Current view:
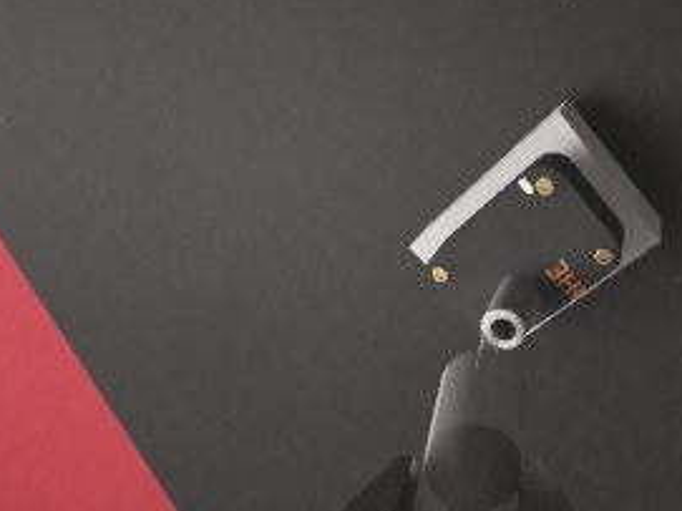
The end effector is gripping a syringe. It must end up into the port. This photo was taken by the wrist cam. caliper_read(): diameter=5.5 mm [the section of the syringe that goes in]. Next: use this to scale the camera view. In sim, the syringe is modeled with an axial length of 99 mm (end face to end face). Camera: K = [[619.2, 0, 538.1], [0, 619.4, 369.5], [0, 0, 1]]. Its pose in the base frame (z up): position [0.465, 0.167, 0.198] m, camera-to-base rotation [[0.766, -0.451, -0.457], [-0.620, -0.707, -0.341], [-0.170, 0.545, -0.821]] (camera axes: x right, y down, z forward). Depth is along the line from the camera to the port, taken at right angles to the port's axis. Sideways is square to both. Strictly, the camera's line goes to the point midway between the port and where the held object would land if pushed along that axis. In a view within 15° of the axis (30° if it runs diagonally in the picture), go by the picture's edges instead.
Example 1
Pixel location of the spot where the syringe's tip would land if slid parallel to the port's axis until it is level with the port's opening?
[493, 330]
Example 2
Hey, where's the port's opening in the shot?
[503, 329]
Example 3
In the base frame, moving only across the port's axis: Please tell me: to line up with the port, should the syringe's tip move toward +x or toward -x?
+x
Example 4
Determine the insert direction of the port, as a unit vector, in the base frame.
[0.00, 0.00, -1.00]
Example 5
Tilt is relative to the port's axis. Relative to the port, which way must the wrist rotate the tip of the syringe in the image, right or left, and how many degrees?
Right, 9.1 degrees
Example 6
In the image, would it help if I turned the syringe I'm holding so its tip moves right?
Yes
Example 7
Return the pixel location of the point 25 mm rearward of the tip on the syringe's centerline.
[483, 392]
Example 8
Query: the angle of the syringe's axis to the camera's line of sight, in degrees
31.2
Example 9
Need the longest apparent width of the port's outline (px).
27
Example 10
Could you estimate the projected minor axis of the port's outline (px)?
22
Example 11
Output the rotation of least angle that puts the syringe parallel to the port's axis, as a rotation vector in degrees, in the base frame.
[-6, -7, 0]
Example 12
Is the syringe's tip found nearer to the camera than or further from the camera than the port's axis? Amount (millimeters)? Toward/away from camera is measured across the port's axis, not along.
1.5 mm further
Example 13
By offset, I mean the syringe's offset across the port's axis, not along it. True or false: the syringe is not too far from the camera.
False
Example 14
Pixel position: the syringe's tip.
[490, 337]
